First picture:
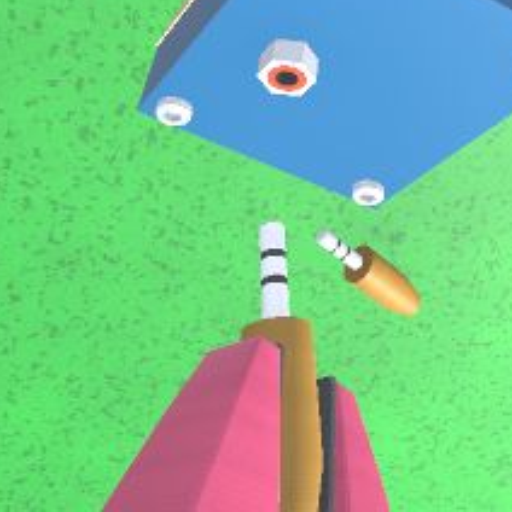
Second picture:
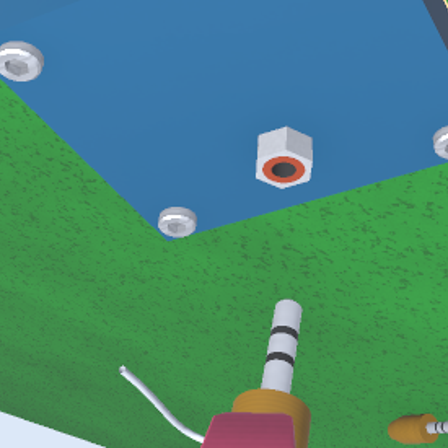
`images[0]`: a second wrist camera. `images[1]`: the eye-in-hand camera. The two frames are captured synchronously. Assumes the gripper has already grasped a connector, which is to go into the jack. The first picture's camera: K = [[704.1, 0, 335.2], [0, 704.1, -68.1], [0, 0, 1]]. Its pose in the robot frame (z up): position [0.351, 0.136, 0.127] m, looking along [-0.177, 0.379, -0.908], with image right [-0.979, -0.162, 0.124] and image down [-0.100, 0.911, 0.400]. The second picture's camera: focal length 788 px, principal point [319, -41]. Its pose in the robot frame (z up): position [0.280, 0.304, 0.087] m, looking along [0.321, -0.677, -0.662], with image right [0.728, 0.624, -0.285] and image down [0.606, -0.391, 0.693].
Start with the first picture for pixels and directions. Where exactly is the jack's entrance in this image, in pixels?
[286, 78]

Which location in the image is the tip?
[271, 224]

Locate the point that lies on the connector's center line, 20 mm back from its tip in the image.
[278, 383]

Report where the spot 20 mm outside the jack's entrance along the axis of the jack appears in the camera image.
[270, 188]

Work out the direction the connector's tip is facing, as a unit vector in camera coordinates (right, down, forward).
[-0.11, -0.66, 0.74]

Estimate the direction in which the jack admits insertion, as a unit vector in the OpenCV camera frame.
[0.06, -0.64, 0.77]

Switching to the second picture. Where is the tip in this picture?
[289, 304]

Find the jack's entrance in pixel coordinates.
[283, 169]

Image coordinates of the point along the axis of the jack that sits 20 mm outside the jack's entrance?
[280, 290]

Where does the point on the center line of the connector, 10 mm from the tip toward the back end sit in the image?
[277, 378]

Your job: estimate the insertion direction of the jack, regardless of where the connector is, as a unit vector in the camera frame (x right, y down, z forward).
[-0.01, -0.62, 0.79]

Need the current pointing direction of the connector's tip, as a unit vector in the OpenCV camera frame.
[0.11, -0.51, 0.85]

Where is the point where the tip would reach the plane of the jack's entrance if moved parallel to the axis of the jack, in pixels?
[292, 157]

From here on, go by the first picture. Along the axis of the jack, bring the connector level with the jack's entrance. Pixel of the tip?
[289, 91]

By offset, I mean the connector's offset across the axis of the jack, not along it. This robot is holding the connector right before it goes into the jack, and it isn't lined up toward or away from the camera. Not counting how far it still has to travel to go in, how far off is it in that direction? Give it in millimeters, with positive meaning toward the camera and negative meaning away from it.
-3.2 mm

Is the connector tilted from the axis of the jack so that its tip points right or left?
left

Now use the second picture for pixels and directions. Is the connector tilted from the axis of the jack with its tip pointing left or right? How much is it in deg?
right, 7°

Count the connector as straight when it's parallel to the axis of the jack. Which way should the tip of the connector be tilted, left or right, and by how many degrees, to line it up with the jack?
Left, 7 degrees

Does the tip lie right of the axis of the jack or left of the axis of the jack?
right

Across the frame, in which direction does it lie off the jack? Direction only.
right
